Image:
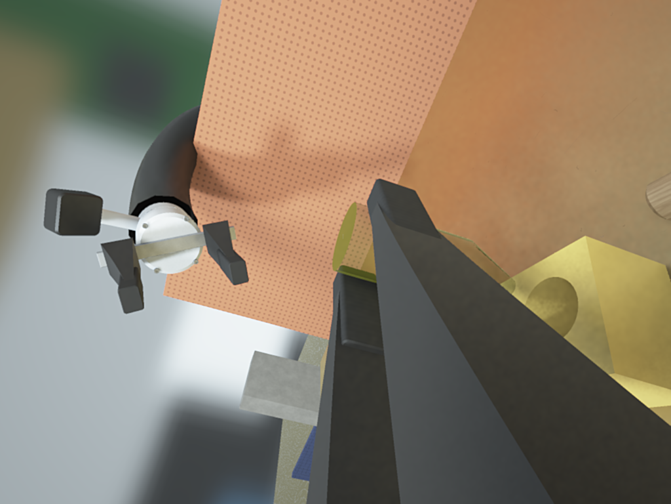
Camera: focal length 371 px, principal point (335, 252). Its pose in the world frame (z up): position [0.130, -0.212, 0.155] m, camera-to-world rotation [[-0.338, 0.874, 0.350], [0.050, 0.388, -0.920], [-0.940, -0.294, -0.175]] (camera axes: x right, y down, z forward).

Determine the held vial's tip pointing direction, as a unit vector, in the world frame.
[-0.01, -0.01, -1.00]
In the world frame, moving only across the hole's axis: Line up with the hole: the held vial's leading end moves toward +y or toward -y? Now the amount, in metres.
+y, 0.0027 m
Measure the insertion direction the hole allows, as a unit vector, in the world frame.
[0.00, 0.00, -1.00]
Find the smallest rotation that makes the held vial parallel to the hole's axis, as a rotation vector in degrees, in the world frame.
[0, -1, 0]
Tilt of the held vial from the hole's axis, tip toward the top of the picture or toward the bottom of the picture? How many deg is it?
Up, 1°
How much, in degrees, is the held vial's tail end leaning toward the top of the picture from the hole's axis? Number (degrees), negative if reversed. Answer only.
-1
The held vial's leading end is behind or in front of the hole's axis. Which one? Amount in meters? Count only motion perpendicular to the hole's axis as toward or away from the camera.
Behind, 0.0016 m
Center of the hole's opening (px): (548, 309)
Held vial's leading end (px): (509, 287)
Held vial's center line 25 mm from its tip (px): (454, 270)
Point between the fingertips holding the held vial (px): (371, 241)
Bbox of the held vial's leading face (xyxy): [504, 279, 515, 295]
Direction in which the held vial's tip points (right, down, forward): [0.94, 0.28, 0.17]
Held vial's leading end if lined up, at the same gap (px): (509, 297)
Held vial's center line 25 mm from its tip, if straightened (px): (455, 269)
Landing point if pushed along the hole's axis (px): (549, 299)
